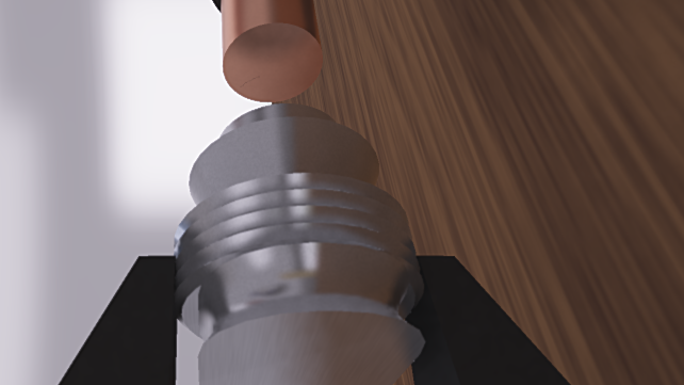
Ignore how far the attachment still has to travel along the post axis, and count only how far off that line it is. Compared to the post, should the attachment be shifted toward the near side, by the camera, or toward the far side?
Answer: Toward the near side, 3.6 mm.
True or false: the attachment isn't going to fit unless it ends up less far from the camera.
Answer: True
